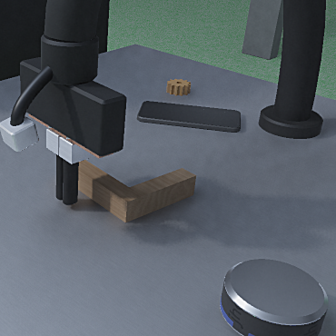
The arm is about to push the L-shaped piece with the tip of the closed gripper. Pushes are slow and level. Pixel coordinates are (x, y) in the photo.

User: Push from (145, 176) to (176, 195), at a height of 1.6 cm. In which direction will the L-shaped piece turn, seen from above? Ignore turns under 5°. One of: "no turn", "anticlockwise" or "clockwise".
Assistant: clockwise
